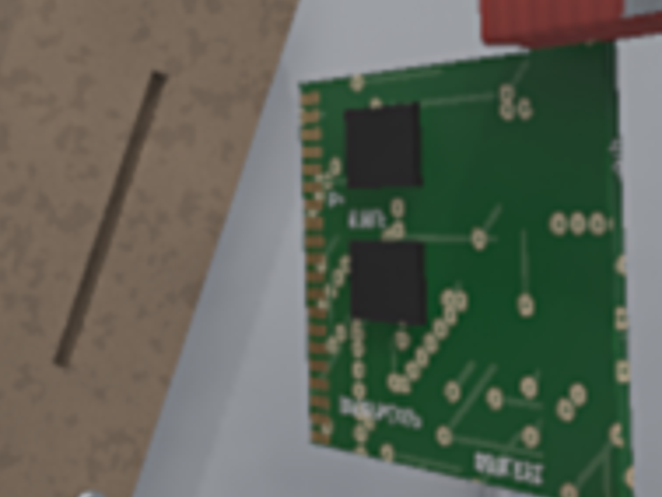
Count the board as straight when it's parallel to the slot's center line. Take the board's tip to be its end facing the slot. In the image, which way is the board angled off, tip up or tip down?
Tip down
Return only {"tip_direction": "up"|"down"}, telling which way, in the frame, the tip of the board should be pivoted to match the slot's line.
{"tip_direction": "up"}
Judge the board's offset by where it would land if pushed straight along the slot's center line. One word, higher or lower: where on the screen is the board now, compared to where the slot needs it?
lower
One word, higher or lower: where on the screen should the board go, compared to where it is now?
higher
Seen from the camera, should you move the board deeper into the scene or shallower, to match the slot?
Shallower
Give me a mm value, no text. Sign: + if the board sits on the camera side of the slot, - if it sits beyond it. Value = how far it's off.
-8.3
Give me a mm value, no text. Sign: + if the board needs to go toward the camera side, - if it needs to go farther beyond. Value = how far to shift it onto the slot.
8.3
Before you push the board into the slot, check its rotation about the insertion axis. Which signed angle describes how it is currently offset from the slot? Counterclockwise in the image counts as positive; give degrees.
+20°
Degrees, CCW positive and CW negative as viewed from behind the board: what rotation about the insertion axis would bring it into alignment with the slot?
-20°
